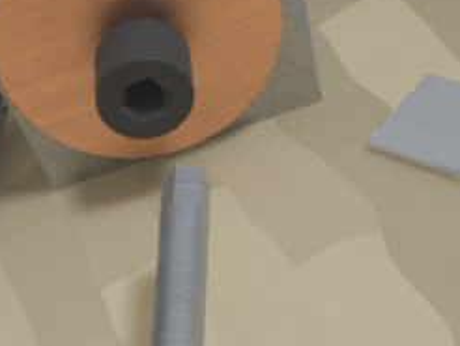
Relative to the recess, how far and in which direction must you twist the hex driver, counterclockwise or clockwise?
Twist it 22° counterclockwise.
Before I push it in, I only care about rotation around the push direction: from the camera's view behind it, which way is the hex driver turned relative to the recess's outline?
Clockwise
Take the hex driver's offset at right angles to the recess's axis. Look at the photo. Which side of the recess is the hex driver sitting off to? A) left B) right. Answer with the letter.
B
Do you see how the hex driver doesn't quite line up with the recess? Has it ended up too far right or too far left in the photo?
It's ended up too far right.
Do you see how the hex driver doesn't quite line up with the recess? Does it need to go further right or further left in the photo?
It needs to go further left.
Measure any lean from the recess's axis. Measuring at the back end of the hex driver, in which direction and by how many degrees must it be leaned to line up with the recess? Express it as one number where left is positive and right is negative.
-6°
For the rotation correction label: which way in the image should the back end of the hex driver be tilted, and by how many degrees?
Right, 6°
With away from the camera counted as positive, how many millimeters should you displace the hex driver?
1 mm
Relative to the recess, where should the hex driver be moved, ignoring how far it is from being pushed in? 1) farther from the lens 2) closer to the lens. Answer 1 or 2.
1
